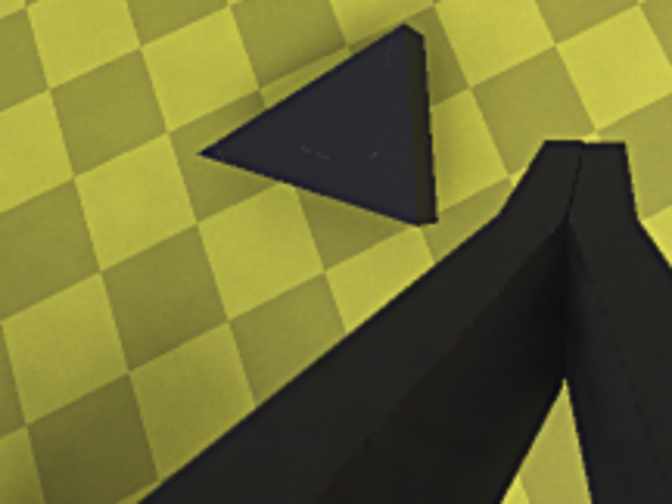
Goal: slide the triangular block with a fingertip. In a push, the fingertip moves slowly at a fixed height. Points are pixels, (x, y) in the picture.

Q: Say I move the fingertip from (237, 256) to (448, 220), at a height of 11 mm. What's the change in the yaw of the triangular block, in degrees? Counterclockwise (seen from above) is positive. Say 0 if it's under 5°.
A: 21
